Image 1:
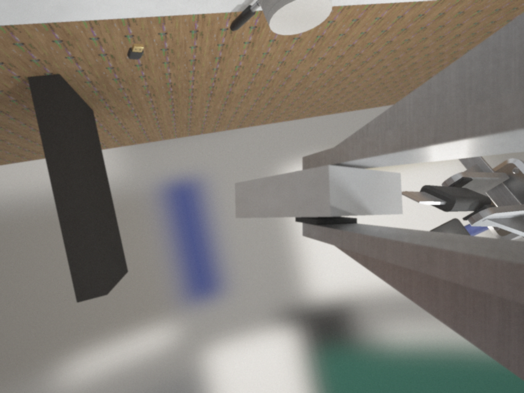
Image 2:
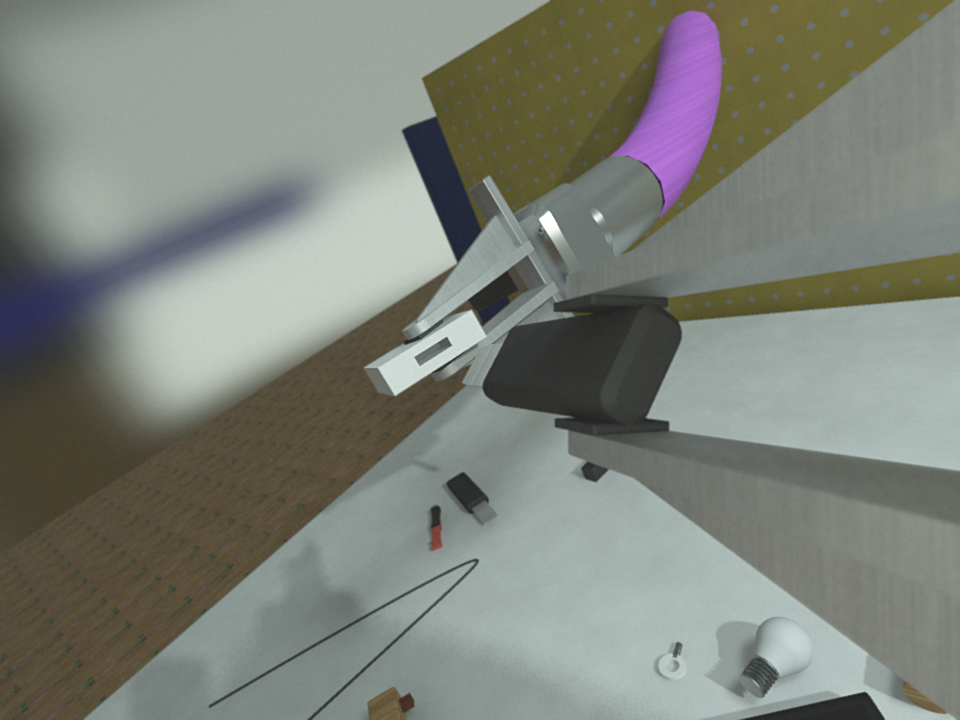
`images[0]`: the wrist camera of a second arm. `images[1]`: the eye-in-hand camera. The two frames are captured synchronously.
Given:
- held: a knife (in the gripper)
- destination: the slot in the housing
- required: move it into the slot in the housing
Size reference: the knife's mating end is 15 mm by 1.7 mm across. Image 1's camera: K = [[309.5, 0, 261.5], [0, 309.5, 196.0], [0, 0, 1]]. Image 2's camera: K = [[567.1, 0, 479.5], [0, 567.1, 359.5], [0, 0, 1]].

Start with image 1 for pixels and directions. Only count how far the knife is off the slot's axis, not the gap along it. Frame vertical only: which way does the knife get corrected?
Toward the bottom

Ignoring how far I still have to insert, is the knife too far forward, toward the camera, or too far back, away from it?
It's too far back.

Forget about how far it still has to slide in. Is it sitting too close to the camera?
No

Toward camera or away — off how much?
9.4 mm away from the camera.
